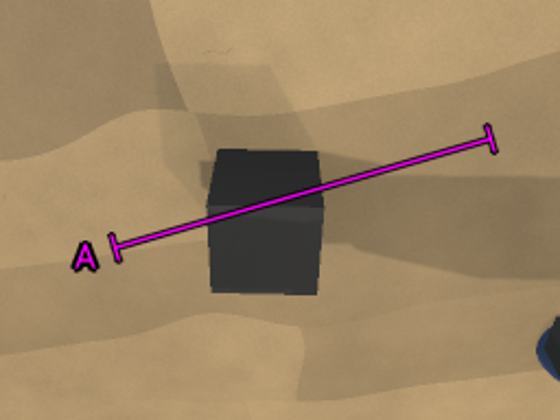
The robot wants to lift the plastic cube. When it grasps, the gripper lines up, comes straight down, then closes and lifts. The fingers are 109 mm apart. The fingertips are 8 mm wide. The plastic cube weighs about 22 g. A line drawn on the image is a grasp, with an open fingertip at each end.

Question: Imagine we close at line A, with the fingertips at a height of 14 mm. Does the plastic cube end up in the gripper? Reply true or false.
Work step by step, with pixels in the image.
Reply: Open fingertips: (115, 247) and (490, 138)
Way in: clear.
The fingers overlap it by 15 mm from their tips.
Width at the pads: 33 mm
Once gripped, the pads press on it about 10° from head-on.
Weight: about 22 g
Center of mass: (265, 219), 5 mm horizontally from the middle of where it's gripped
The pads can hold that.
Answer: true
